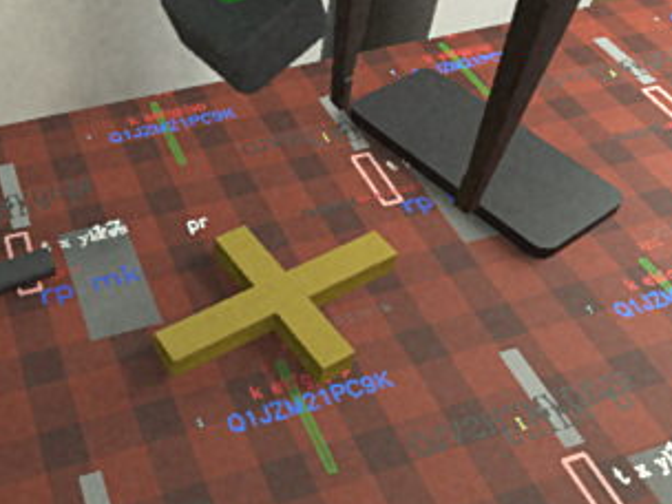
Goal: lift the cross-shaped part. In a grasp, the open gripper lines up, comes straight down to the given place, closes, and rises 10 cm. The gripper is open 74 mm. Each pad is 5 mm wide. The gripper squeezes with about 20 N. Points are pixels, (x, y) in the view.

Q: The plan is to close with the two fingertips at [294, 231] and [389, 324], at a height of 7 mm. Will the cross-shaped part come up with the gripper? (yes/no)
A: yes
